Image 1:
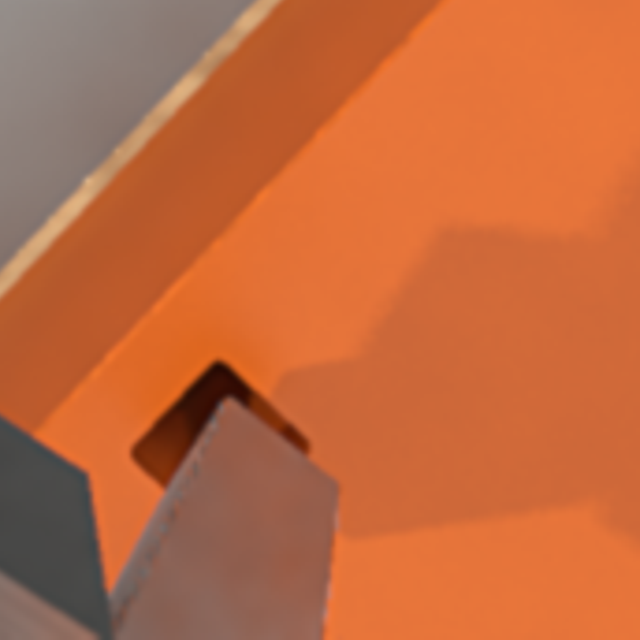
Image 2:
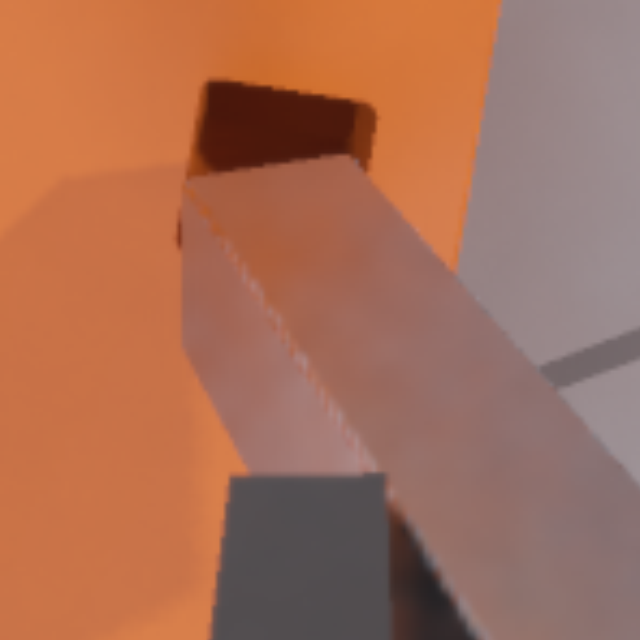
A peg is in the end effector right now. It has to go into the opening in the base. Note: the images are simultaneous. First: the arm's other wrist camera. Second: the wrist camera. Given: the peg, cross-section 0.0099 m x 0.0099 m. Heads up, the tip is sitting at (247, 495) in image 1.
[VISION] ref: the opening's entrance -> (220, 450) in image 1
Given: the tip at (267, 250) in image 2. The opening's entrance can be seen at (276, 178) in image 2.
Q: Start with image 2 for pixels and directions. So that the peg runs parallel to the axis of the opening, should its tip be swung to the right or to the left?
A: right

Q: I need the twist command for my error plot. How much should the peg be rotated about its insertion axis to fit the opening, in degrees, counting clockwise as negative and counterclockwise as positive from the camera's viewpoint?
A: -10°

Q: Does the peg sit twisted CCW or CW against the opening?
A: It sits twisted 10° CCW.

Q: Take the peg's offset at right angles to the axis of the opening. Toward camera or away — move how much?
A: 1 mm toward the camera.

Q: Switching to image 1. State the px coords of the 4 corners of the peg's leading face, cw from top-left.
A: (228, 394), (343, 484), (268, 601), (154, 507)

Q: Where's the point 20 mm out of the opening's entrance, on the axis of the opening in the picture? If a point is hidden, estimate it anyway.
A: (271, 597)

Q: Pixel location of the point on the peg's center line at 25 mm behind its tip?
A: (209, 612)

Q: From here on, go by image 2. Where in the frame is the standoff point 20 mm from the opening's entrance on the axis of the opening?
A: (259, 333)

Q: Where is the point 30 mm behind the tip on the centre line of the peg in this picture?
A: (481, 561)

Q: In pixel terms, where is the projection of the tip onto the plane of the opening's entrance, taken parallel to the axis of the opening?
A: (273, 192)

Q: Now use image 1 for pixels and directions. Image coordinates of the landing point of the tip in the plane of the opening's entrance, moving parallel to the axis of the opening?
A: (228, 442)

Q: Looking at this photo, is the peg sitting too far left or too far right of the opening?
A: It's sitting too far right.

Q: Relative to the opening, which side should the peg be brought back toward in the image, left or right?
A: Left
